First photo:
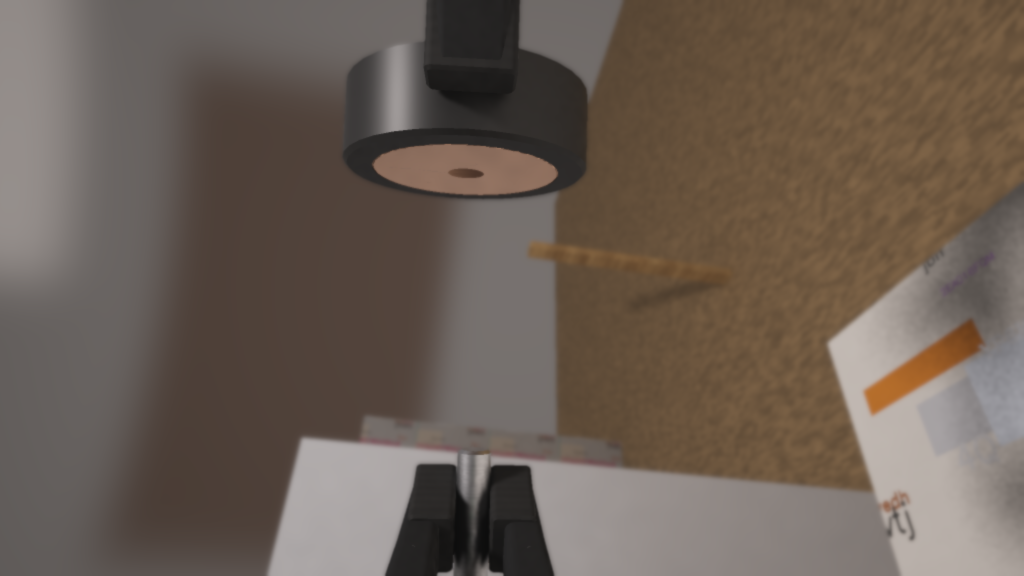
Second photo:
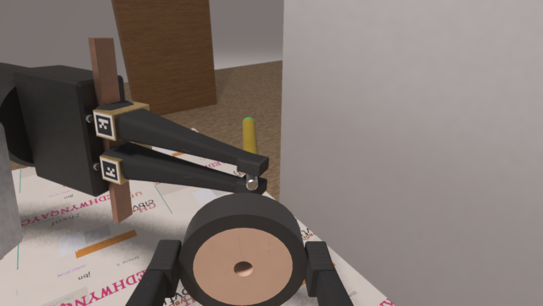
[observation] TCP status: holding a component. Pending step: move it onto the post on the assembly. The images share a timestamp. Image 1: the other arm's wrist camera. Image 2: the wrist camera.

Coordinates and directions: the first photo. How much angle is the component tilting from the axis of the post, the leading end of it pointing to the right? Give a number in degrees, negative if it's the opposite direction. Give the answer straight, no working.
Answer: 0

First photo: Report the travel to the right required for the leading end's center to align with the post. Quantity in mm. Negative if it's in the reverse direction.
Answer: 3

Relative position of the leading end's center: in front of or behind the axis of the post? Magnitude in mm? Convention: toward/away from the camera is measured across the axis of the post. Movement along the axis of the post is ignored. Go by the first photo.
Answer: In front, 5 mm

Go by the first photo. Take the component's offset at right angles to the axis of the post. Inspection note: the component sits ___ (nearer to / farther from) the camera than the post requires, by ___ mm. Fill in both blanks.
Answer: Nearer to, 5 mm

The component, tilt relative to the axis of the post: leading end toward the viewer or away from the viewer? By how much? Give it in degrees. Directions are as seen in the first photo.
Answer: Away, 1°

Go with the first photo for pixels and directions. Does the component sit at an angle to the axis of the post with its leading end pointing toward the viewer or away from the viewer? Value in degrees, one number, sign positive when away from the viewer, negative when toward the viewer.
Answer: 1

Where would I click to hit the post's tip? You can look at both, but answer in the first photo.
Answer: (474, 448)

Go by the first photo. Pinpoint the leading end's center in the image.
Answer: (466, 173)

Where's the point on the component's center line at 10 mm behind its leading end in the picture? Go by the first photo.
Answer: (467, 121)

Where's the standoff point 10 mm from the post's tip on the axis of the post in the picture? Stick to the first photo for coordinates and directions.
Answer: (476, 395)

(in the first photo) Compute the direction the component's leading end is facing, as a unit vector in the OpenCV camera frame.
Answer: [-0.03, 1.00, -0.08]

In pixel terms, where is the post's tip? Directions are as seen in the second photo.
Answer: (252, 185)

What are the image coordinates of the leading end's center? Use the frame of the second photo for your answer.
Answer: (244, 241)

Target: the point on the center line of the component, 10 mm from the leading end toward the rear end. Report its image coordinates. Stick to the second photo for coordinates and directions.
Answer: (243, 259)

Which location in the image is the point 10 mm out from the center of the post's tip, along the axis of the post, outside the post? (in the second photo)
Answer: (252, 194)

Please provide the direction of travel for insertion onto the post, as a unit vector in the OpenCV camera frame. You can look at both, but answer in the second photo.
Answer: [-0.08, -0.39, 0.92]

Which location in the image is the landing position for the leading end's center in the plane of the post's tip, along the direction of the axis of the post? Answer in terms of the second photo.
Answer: (243, 180)

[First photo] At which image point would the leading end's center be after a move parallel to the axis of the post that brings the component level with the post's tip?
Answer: (456, 452)
